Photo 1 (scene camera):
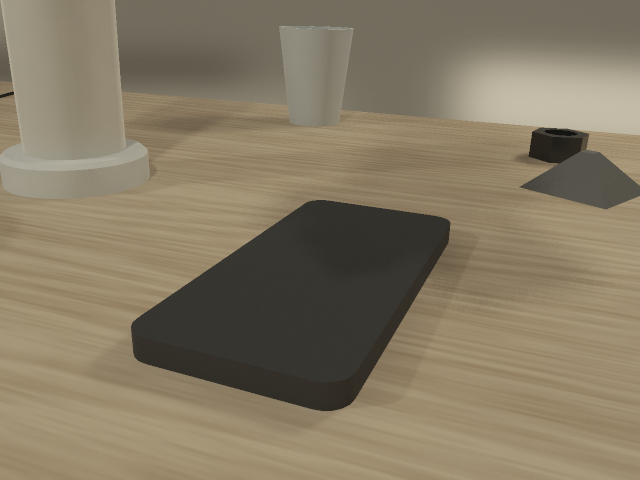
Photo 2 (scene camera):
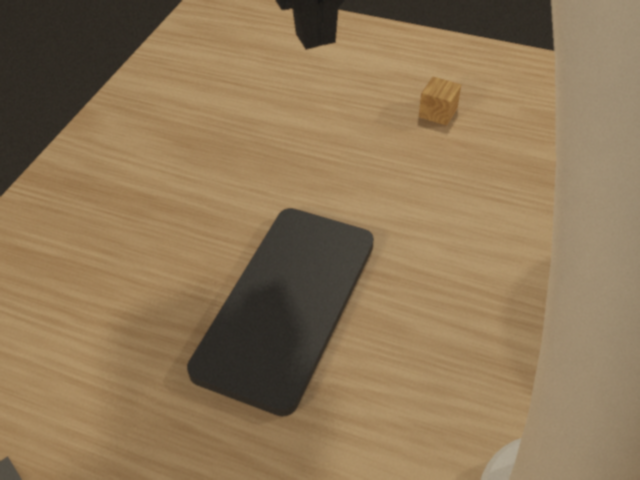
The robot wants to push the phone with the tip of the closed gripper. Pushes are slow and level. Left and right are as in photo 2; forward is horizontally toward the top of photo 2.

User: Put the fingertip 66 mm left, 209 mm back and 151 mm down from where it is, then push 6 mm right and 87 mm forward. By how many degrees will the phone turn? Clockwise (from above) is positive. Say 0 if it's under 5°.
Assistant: 16
